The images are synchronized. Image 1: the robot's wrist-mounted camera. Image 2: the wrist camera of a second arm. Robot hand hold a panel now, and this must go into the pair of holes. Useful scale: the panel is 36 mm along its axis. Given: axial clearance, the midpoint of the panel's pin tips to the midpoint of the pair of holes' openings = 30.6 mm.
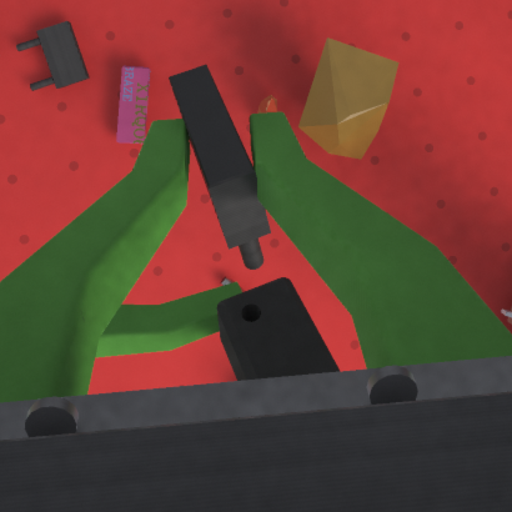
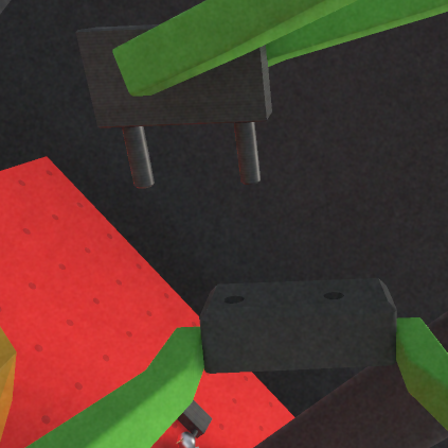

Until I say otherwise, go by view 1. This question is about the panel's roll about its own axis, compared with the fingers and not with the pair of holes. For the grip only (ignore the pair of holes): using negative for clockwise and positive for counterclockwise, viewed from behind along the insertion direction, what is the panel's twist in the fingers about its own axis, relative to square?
14°
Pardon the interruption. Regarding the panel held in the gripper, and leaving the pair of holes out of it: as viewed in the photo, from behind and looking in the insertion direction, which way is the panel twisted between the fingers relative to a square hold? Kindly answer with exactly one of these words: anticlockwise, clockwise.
anticlockwise
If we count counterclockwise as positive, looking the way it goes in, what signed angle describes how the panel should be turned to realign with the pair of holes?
5°
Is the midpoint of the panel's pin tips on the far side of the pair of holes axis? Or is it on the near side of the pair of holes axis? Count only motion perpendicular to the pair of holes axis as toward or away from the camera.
Far side
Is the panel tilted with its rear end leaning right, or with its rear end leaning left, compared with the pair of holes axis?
Left
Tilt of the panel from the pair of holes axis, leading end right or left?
Right
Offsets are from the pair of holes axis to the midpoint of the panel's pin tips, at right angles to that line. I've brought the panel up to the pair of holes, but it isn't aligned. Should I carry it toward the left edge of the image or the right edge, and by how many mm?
The right edge, 6.6 mm
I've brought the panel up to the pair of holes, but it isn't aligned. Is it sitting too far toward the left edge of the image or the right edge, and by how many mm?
The left edge, 6.6 mm
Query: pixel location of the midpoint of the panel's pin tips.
(238, 221)
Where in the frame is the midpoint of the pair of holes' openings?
(270, 355)
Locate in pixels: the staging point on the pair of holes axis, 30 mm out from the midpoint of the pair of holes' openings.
(268, 285)
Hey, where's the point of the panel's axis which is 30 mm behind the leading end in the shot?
(213, 137)
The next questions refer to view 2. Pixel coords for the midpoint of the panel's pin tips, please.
(197, 184)
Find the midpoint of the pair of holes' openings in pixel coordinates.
(284, 297)
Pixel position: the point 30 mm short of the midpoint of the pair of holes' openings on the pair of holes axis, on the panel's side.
(278, 184)
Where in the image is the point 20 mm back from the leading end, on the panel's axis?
(184, 100)
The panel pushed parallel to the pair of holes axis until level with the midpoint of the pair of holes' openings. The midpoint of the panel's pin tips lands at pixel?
(208, 300)
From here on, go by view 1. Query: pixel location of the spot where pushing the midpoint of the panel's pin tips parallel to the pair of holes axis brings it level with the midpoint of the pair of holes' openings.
(243, 293)
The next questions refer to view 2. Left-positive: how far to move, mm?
-19.7 mm
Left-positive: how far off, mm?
19.7 mm
